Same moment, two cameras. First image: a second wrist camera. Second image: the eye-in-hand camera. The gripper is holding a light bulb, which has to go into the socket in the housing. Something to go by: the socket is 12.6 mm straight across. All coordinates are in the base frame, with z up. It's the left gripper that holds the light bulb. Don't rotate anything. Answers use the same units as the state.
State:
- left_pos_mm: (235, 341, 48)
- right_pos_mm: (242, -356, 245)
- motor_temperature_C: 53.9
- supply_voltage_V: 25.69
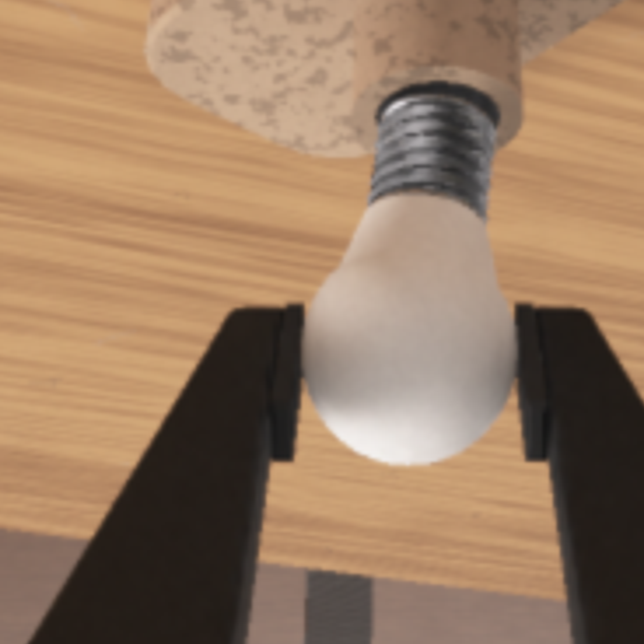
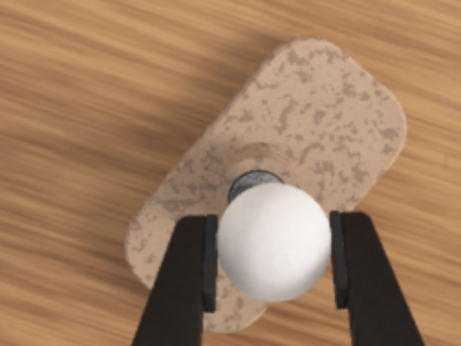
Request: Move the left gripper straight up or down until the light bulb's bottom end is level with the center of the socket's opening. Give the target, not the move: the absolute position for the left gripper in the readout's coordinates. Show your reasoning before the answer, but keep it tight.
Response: Now at (235, 341, 48)
Move by (0, 0, -1)
x: 235 + 0 = 235
y: 341 + 0 = 341
z: 48 - 1 = 47
Final answer: (235, 341, 47)
